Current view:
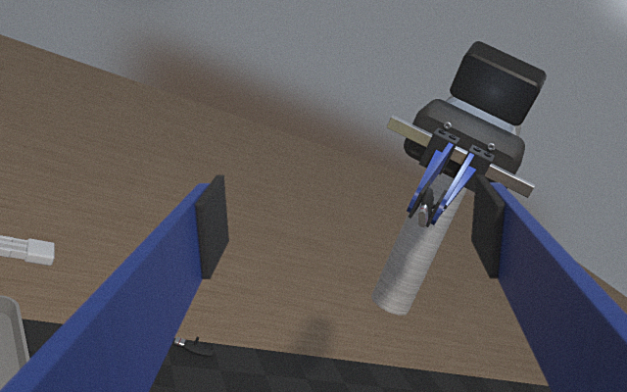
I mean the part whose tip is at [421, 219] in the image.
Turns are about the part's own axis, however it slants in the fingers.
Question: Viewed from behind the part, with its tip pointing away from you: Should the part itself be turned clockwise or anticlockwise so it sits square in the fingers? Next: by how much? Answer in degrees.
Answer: 26° anticlockwise
